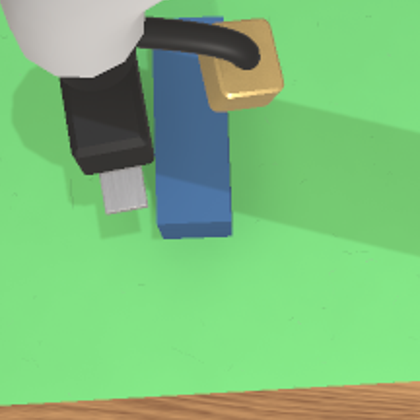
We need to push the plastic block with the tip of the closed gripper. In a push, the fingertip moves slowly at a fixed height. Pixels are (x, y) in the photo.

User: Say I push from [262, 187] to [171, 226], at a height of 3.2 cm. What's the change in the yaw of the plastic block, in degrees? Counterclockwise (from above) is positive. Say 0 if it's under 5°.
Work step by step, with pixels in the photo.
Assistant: In the photo, it goes mostly left.
The center of mass is at [192, 129]. Projected to the push's height, it's at [191, 124].
The push's line passes below the center of mass.
Pushing left, below the center of mass, turns it clockwise.
Answer: -30
